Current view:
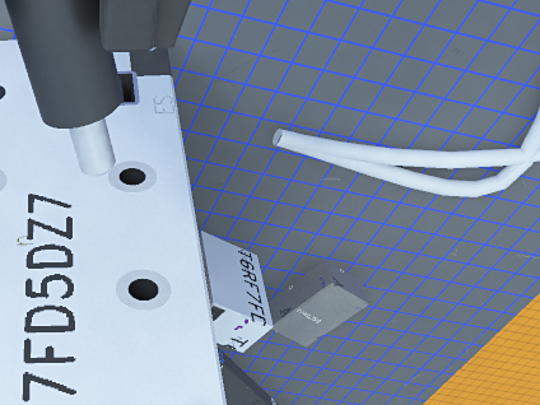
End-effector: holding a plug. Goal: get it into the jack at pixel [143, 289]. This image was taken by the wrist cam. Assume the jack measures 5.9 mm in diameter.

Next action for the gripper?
Swing the plug's rear end 14 degrees to the right and 6 degrees nearer to the camera, pivoting on its leading end. Shift the plug 8.3 mm to the right and 10.7 mm further from the camera. Then push it straight in.
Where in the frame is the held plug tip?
(99, 168)
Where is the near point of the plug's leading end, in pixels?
(98, 176)
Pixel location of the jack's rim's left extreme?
(128, 289)
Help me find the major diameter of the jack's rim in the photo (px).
31
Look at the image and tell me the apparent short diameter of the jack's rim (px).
22
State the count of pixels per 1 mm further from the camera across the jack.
3.8
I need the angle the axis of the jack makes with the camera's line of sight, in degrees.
43
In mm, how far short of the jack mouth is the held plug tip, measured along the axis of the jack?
38.1 mm
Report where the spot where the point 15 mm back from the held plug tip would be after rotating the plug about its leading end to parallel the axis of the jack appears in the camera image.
(99, 83)
